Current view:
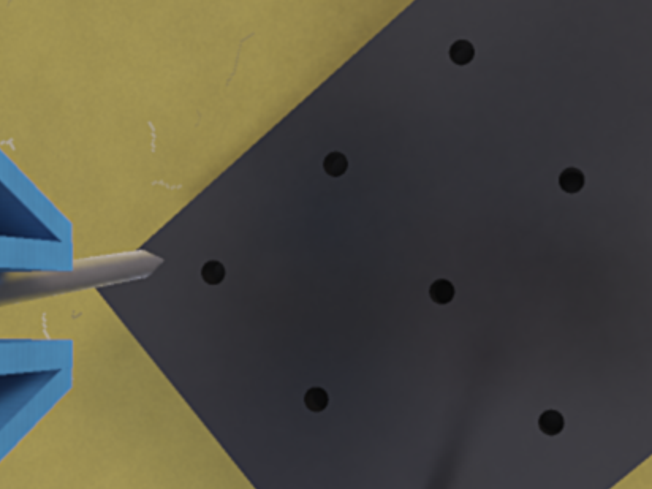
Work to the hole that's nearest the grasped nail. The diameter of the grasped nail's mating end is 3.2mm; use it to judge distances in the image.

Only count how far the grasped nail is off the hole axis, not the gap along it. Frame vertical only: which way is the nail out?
Toward the top

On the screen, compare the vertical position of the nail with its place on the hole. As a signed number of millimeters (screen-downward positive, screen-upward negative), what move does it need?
+0.9 mm

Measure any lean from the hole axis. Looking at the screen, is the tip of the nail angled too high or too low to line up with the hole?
Too high
